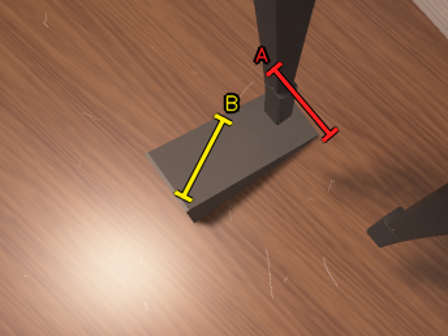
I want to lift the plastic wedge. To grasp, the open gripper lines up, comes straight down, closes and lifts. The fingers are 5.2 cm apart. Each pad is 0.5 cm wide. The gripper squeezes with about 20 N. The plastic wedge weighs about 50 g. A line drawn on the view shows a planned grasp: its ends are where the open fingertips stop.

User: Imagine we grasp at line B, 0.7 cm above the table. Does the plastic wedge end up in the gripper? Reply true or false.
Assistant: false
